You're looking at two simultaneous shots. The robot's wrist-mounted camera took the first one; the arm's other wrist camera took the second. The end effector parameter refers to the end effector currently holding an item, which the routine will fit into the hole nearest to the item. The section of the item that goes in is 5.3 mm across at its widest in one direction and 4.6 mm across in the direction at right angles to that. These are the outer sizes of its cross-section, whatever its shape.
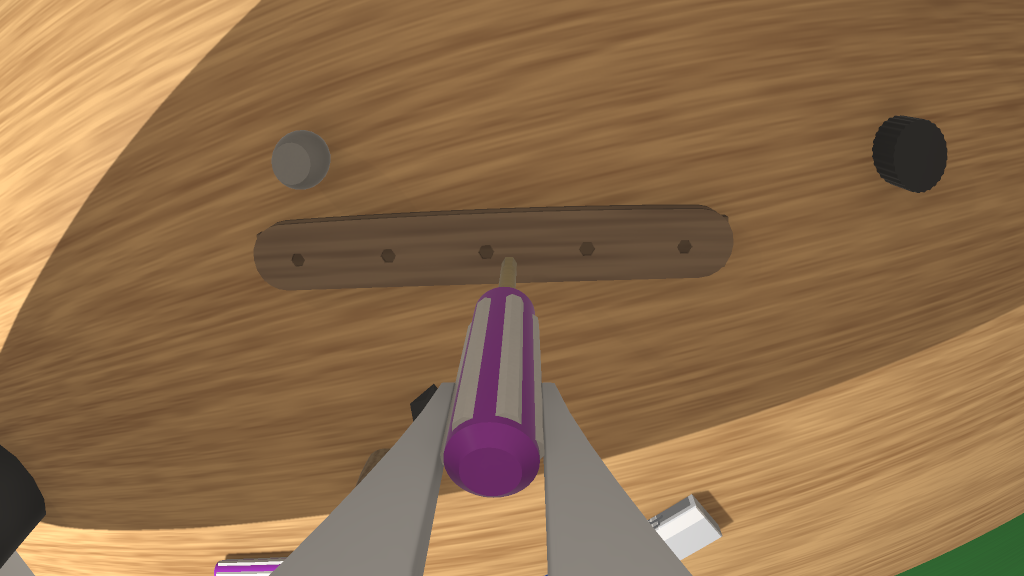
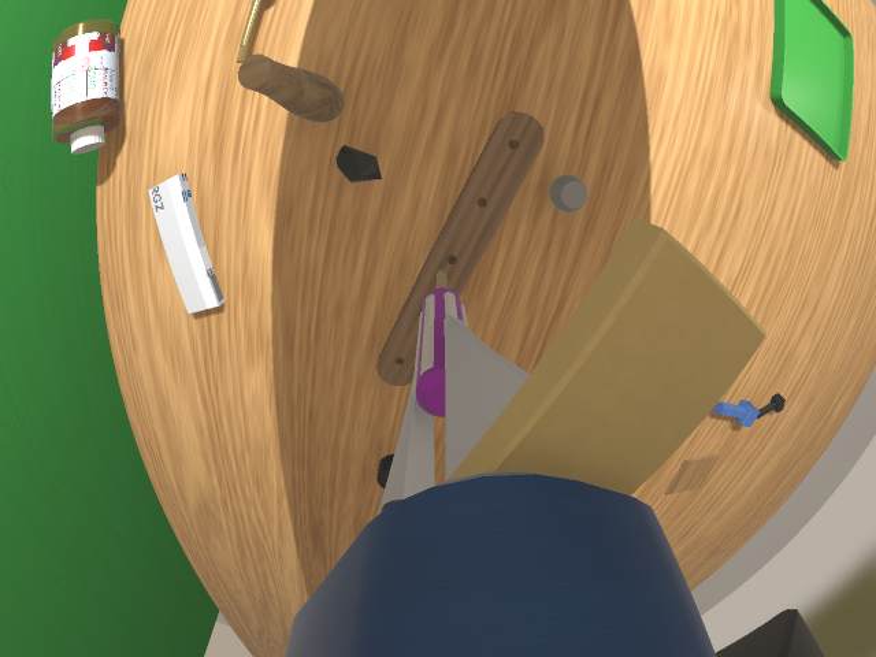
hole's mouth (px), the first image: x=486, y=252
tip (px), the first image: x=509, y=263
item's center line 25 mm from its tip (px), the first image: x=507, y=288
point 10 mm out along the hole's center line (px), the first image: x=484, y=260
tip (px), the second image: x=441, y=274
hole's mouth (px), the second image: x=451, y=260
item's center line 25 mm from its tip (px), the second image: x=441, y=289
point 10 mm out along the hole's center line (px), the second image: x=452, y=264
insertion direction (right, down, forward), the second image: [0.00, -0.43, 0.90]
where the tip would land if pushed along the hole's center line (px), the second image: x=441, y=271
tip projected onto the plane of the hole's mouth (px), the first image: x=509, y=258
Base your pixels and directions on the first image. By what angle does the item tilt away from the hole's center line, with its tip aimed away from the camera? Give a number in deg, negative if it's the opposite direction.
0
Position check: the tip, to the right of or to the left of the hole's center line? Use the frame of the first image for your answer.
right
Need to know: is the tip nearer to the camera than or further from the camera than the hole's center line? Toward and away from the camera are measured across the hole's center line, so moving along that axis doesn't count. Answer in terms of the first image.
further
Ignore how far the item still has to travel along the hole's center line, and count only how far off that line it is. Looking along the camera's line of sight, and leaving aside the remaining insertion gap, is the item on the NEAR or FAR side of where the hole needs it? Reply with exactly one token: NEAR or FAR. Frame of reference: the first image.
FAR
